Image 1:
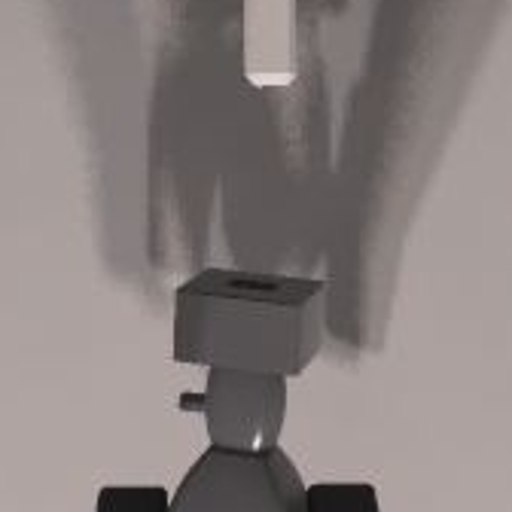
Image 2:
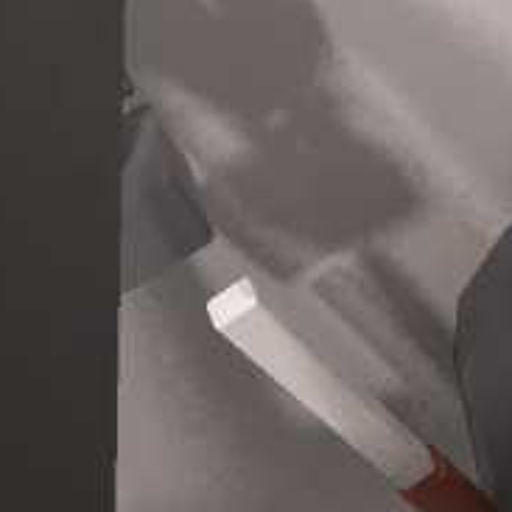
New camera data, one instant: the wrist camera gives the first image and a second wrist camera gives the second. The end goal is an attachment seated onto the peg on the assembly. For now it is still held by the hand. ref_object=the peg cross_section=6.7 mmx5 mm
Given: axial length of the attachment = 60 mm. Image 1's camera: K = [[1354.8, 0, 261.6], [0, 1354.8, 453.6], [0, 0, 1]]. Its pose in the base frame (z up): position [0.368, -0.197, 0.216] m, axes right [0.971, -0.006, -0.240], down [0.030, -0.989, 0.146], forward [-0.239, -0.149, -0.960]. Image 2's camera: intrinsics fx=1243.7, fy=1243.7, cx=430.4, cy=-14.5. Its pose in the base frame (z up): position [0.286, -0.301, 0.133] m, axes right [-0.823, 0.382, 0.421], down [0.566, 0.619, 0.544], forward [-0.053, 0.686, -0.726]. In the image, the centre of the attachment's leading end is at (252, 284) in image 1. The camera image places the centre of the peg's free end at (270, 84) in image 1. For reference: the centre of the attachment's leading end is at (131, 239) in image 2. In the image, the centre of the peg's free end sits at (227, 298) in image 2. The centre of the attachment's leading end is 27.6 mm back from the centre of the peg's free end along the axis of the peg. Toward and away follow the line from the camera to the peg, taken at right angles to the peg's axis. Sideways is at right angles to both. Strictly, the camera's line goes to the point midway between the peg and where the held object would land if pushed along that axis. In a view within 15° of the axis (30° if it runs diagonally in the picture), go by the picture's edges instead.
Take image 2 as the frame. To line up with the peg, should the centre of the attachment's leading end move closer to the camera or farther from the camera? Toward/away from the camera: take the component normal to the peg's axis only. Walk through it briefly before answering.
Image 2: leading end at (131, 239), peg at (227, 298)
Image 1: leading end at (252, 284), peg at (270, 84)
Let g be the gap along the axis, d the offset away from image 2's camera, and s the offset downward in image 2
s ≈ 2.2 mm
In image 2 it looks 12.1 mm out along the axis: 0.67 g + 0.75 d - 0.01 s = 12.1
In image 1 it looks 26.5 mm out along the axis: 0.99 g + 0.1 d - 0.06 s = 26.5
Solving: g = 27.8 mm, d = -8.6 mm
Answer: Farther
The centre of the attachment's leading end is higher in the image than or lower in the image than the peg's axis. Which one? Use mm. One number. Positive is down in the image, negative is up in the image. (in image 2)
2.2
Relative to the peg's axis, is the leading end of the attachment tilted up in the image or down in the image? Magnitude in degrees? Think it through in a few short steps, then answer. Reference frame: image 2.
Leading end at (131, 239)
10 mm back along its center line: (86, 178)
If it were straight, that would be at (79, 193)
The difference has a component of 16.2 px up in the image
At about 9.92 px/mm, that's 16.2 / 9.92 = 1.6 mm
Its back end leans asin(1.6 / 10) = 9° that way, so its leading end points down in the image
Answer: 9° down
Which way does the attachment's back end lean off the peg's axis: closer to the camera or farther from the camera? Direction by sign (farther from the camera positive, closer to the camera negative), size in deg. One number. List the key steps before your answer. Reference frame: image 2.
If it were straight, the attachment would be seen about 47° from end-on
It's seen about 54° from end-on
Its back end leans 54 - 47 = 7° farther from the camera, so its leading end points closer to the camera
Answer: 7
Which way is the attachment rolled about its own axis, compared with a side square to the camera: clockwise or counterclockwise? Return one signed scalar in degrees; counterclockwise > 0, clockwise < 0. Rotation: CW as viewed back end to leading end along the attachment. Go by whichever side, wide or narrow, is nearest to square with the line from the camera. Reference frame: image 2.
-12
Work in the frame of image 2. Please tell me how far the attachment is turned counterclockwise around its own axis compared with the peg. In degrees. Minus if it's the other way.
0
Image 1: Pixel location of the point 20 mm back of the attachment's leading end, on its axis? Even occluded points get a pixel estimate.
(244, 423)
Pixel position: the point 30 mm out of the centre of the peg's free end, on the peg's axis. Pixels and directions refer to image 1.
(271, 300)
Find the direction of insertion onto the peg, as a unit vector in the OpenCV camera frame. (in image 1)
[-0.01, -0.99, -0.15]
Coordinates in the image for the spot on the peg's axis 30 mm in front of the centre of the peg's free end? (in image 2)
(97, 180)
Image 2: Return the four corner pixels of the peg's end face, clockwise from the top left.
(209, 300), (238, 280), (245, 296), (215, 316)
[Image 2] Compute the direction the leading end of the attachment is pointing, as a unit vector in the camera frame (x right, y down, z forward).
[0.35, 0.76, 0.54]
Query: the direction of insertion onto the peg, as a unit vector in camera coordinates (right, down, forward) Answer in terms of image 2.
[0.38, 0.62, 0.69]
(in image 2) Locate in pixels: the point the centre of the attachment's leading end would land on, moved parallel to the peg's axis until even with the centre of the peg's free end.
(252, 345)
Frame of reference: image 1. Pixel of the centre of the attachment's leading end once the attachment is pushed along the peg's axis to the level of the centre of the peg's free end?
(250, 77)
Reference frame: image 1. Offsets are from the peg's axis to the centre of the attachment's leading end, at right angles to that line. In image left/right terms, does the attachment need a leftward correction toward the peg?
No
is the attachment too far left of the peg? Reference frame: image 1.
yes
